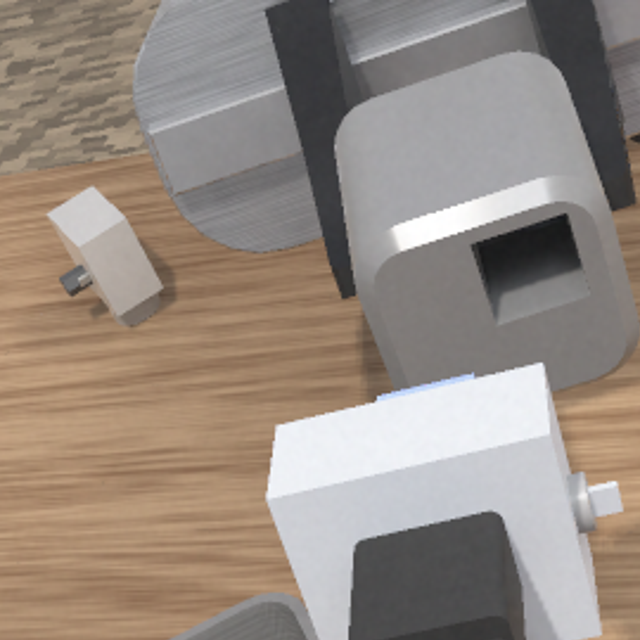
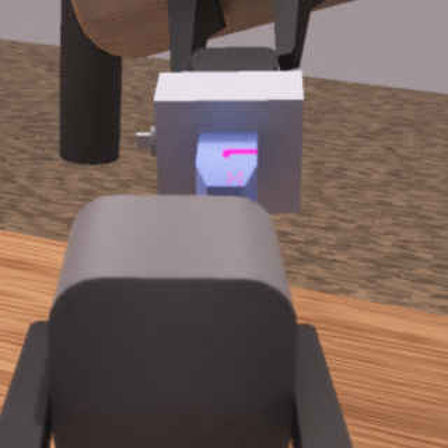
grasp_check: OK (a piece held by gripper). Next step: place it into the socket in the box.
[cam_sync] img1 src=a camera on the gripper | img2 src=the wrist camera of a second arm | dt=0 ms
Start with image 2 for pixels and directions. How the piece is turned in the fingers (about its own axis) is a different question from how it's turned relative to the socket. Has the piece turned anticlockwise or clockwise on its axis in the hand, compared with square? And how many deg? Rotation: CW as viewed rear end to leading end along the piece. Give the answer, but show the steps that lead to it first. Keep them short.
Across its leading end, its midline runs from (207, 203) to (244, 203)
Square in the fingers, that would run from (207, 207) to (243, 198)
So it's rolled about 15° anticlockwise
Answer: 15° anticlockwise
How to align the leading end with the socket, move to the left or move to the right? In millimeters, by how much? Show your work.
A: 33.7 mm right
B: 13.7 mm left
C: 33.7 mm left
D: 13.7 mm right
Leading end at (225, 203), socket at (142, 251)
Gap along the axis ≈ 21.2 mm
Pushed straight in, it lands at (231, 248)
Its miss has a component of 89.6 px to the right
Scale that way ≈ 6.52 px/mm
Offset = 89.6 / 6.52 = 13.7 mm
Answer: B
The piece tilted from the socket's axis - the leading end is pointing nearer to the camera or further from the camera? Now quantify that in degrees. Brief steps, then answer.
Leading end at (225, 203)
50 mm back along its center line: (233, 92)
If it were straight, that would be at (216, 126)
The difference has a component of 35.0 px nearer to the camera
At about 4.64 px/mm, that's 35.0 / 4.64 = 7.5 mm
Its rear end leans asin(7.5 / 50) = 9° that way, so its leading end points further from the camera
Answer: 9° further
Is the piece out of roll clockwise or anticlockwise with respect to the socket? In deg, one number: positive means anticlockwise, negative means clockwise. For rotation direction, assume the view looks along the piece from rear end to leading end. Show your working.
Across its leading end, its midline runs from (207, 203) to (244, 203)
Matched to the socket, that would run from (207, 202) to (244, 203)
So it's rolled about 2° clockwise
Answer: -2
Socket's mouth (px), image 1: (531, 270)
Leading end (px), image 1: (438, 409)
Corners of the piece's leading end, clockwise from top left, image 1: (401, 390), (459, 376), (473, 427), (417, 440)
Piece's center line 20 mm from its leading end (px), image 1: (438, 505)
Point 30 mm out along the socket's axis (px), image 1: (574, 424)
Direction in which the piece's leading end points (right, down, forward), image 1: [-0.01, -0.62, 0.79]
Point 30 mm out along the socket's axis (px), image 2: (147, 190)
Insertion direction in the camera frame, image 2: [-0.01, 0.42, -0.91]
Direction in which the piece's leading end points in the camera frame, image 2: [-0.08, 0.55, -0.83]
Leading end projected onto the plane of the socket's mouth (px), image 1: (417, 302)
